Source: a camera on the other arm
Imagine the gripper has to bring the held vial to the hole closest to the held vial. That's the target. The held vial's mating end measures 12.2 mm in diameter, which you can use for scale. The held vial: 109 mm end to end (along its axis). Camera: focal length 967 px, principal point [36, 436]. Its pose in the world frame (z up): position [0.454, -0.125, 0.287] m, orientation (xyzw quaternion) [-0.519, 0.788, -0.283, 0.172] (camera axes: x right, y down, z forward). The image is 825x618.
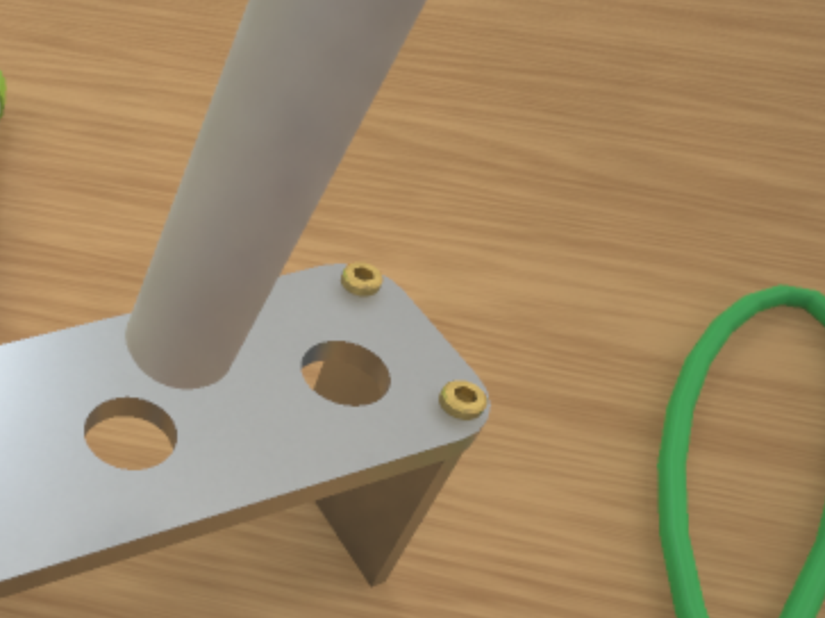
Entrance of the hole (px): [130, 432]
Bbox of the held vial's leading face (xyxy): [128, 312, 224, 389]
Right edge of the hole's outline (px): [177, 440]
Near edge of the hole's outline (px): [123, 469]
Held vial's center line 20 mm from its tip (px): [238, 213]
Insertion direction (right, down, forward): [-0.02, 0.62, 0.78]
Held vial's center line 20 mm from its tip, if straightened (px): [205, 202]
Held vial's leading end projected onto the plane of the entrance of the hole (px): [150, 482]

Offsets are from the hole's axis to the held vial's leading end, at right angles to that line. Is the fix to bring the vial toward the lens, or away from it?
Away from the lens, 7.8 mm.

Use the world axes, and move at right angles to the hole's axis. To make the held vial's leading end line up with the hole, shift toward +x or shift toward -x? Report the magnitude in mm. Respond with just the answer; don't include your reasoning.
+x, 8.6 mm

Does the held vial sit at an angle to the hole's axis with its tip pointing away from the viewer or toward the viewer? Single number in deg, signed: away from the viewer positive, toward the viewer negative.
1.5

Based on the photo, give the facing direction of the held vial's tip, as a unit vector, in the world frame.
[0.11, 0.11, -0.99]

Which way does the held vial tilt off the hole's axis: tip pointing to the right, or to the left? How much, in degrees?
Left, 9.2 degrees

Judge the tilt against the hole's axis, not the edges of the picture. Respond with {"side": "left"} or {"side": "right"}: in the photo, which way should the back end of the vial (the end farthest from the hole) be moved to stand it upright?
{"side": "left"}

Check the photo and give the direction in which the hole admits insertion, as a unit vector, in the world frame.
[0.00, 0.00, -1.00]

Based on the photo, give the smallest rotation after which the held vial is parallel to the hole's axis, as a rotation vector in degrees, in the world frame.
[-7, 7, 0]

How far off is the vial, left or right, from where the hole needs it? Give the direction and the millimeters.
3.8 mm right

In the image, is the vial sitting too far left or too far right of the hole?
Right
